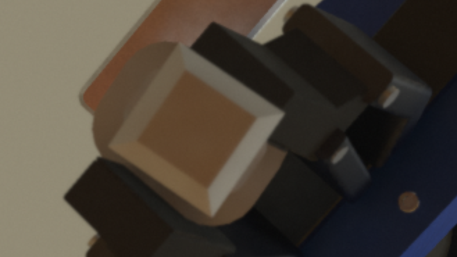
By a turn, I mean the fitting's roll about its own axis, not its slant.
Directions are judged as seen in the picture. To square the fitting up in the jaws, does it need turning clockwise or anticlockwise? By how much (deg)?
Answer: 6° clockwise
